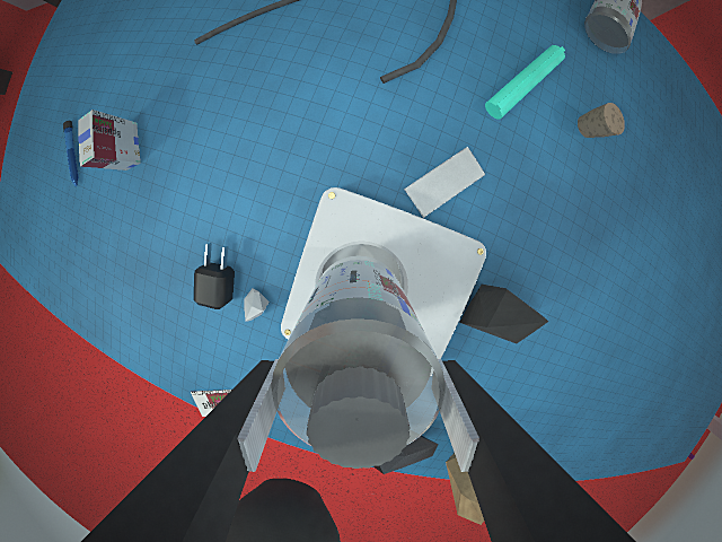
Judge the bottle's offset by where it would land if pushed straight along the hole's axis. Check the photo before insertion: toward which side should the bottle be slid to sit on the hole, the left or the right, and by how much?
The right, 1.8 mm
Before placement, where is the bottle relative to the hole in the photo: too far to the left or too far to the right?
It's too far to the left.
